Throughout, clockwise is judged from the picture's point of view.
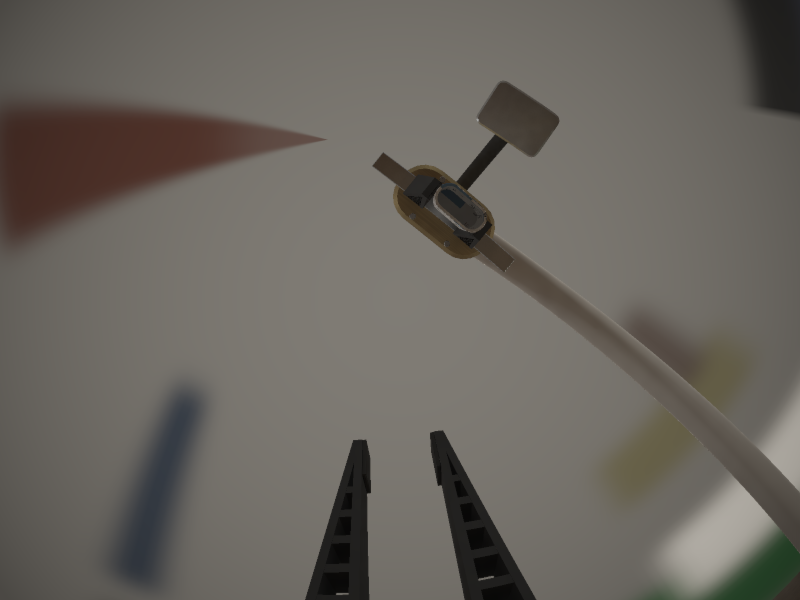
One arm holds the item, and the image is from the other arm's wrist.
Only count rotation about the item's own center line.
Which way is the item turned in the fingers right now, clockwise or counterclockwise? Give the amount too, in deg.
clockwise, 1.5°
